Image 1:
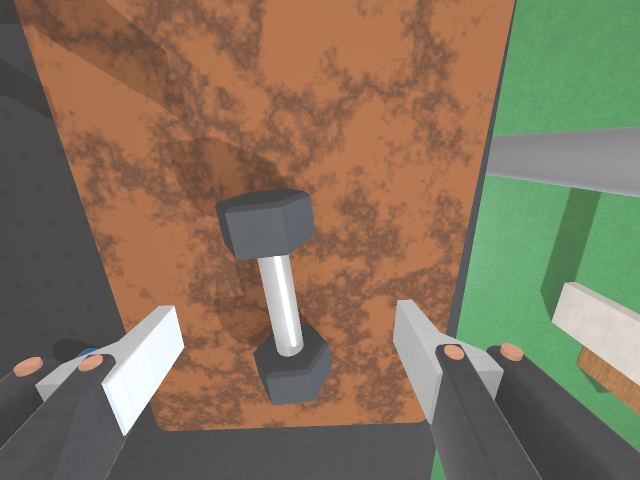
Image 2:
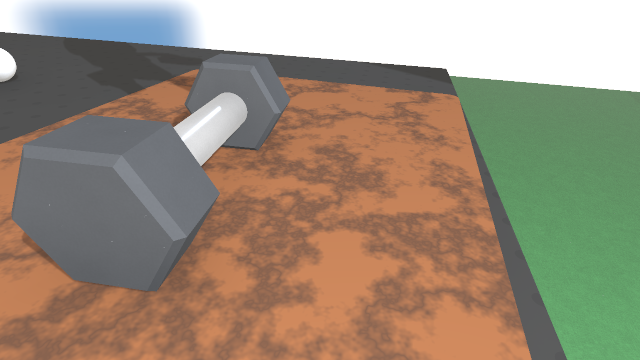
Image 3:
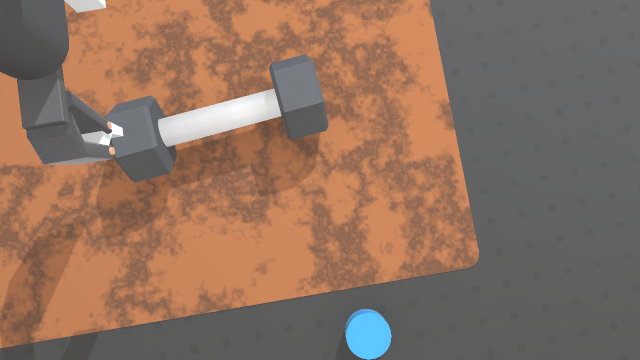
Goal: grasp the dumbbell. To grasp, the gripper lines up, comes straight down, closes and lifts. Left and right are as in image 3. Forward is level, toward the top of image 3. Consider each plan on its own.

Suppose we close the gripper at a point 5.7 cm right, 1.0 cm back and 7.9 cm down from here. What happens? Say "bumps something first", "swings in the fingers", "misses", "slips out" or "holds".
misses

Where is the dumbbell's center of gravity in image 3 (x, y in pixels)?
[221, 117]

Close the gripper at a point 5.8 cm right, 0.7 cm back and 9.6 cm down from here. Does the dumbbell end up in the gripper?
No
